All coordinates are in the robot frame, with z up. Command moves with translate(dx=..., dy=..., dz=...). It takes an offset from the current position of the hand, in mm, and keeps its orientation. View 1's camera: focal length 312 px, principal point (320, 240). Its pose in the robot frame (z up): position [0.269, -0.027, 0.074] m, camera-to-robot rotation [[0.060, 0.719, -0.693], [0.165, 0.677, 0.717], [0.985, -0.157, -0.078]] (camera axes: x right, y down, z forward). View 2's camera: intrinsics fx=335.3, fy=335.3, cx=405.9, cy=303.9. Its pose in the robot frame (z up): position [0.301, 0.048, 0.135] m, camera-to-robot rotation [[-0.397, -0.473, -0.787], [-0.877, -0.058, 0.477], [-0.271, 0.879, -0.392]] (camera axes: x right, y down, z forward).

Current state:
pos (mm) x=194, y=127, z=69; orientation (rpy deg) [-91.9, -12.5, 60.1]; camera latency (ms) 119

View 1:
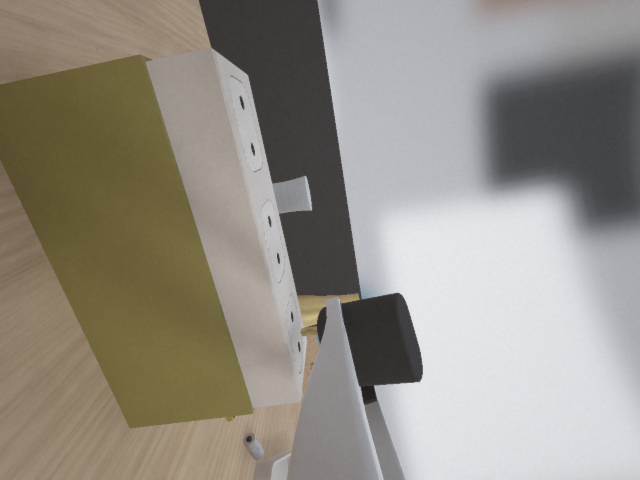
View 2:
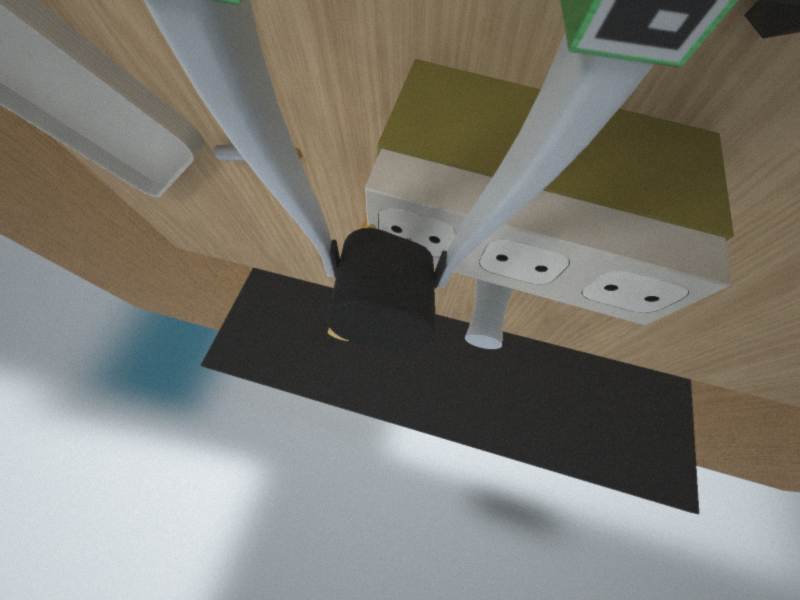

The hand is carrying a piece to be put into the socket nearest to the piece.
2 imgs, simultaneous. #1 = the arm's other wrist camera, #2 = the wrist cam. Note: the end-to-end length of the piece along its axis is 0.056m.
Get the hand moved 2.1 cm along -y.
translate(dx=0, dy=-21, dz=0)
